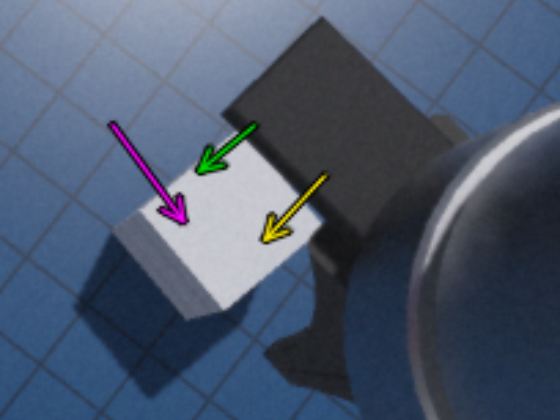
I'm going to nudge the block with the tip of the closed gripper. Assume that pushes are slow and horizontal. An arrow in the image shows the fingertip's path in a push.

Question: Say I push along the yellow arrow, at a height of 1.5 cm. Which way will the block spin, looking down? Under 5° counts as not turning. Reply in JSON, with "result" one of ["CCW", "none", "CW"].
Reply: {"result": "CW"}
